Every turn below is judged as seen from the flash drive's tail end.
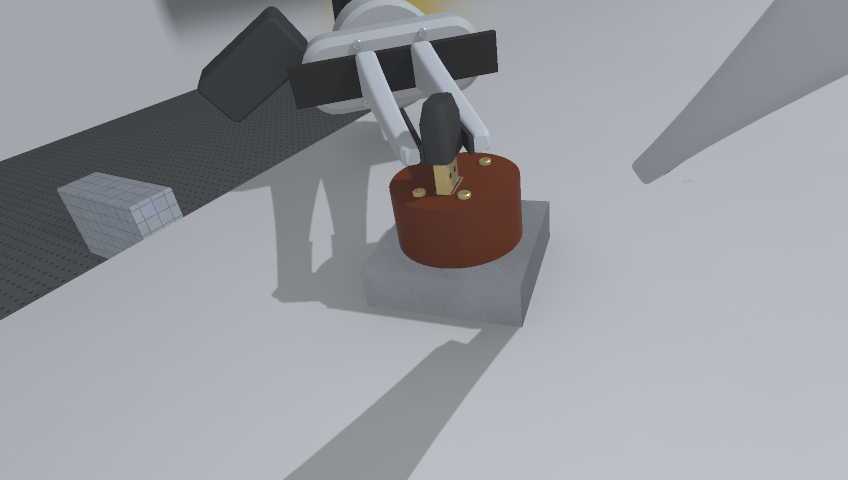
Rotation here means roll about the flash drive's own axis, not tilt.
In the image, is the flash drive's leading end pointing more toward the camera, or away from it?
Away

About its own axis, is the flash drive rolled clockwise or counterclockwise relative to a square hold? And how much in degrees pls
Clockwise, 29 degrees
